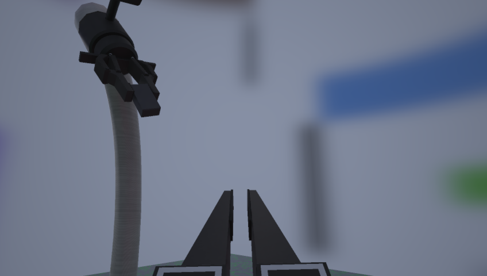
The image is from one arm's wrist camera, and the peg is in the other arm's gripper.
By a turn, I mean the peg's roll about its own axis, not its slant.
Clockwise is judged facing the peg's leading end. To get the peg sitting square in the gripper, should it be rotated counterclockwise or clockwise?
Clockwise
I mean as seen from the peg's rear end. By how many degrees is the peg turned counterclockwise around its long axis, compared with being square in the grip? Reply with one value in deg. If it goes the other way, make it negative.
-10
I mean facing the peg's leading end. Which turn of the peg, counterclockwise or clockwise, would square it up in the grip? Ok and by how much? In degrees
10° clockwise
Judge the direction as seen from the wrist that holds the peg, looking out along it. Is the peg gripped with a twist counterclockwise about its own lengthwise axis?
No
